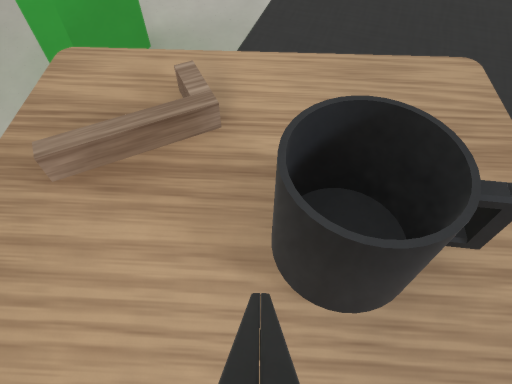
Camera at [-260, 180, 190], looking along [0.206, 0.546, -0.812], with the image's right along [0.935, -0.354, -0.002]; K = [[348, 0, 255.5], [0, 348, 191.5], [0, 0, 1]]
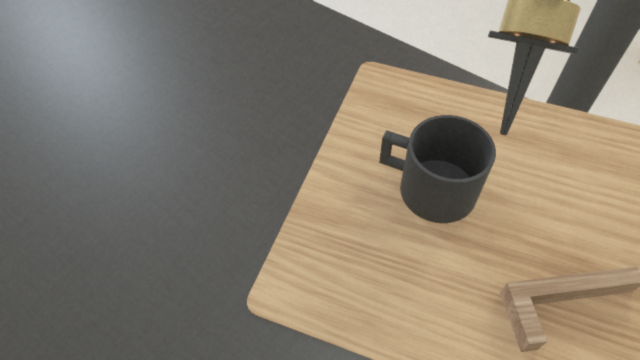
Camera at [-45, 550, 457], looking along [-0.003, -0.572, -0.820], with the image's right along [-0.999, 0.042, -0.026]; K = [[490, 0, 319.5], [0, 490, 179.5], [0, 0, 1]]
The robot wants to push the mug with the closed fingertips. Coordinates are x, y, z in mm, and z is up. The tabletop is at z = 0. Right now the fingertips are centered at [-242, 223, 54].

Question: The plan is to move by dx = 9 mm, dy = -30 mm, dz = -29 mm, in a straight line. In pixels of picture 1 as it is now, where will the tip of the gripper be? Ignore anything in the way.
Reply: [305, 377]

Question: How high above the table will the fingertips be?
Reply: 25 mm

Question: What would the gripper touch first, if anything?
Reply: Nothing
